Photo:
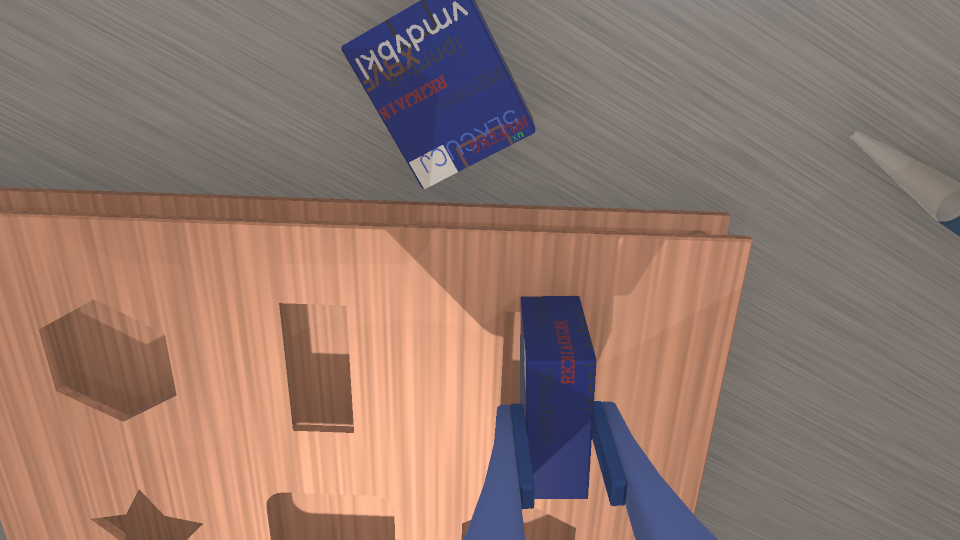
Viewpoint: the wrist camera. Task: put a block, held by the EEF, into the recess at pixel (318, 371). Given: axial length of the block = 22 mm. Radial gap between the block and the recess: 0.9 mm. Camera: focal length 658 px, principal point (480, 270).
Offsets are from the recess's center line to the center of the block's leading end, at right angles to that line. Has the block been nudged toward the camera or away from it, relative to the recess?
Toward it
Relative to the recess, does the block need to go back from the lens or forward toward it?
Back from the lens, 11 mm.
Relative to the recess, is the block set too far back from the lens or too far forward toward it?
Too far forward toward the lens, 11 mm.
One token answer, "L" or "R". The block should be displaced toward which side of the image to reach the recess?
L
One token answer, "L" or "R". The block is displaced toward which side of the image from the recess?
R
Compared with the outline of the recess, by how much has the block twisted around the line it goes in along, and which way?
Anticlockwise, 2.7°.
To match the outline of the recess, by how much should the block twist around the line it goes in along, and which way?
Clockwise, 2.7°.
